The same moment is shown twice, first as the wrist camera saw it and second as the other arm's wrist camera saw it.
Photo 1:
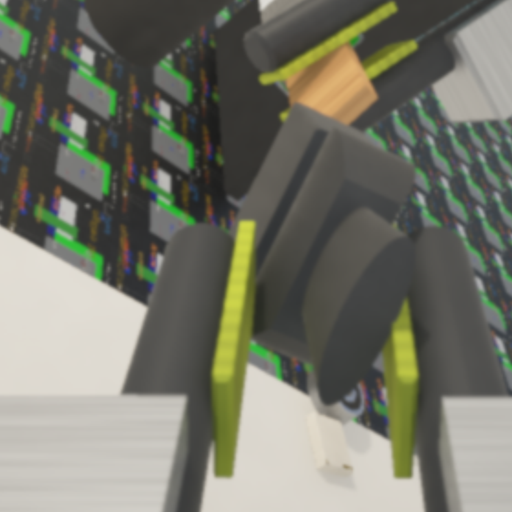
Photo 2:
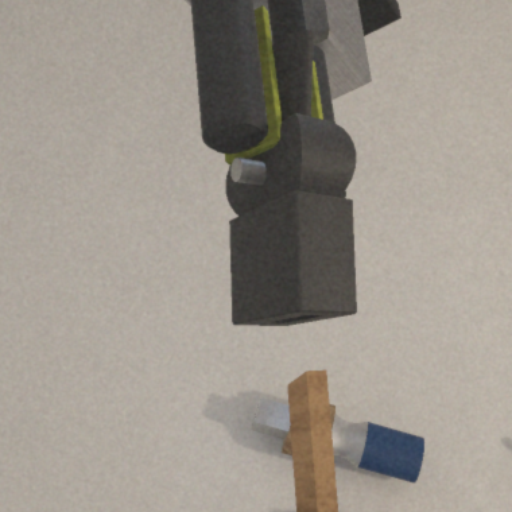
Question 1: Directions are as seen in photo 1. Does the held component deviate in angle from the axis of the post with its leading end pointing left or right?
Left

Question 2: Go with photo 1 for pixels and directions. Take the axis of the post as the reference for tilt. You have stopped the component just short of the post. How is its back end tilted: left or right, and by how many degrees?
Right, 6°

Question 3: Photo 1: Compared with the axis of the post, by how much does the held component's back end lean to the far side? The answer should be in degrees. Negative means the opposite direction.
-5

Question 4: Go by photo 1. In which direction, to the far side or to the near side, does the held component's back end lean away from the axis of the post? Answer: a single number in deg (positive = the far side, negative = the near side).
-5

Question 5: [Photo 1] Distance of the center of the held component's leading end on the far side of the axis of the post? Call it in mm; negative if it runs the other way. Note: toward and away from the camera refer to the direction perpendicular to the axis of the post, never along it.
3.9

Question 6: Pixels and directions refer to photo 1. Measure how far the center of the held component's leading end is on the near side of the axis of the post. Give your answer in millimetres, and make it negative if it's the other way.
-3.9

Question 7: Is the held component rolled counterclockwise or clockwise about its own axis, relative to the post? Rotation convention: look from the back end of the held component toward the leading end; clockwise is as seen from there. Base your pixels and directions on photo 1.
Counterclockwise

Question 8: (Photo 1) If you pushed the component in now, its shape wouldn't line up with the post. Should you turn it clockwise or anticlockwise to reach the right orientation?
Turn it clockwise.

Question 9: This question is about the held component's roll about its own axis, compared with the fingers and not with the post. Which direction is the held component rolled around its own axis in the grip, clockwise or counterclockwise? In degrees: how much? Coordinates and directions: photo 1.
26 deg clockwise
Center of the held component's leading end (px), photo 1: (294, 187)
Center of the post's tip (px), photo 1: (337, 121)
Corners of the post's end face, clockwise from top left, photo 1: (297, 145), (365, 84), (377, 97), (310, 159)
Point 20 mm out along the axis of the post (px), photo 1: (354, 171)
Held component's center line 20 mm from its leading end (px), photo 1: (320, 235)
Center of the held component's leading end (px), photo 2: (291, 319)
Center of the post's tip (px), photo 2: (305, 378)
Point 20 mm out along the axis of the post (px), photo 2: (295, 243)
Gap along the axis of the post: 10.5 mm
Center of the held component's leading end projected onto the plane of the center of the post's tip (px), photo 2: (296, 386)
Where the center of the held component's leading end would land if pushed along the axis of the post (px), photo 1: (290, 160)

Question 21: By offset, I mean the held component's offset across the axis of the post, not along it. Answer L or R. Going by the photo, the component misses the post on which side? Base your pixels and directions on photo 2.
L

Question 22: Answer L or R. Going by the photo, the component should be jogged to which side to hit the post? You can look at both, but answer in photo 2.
R
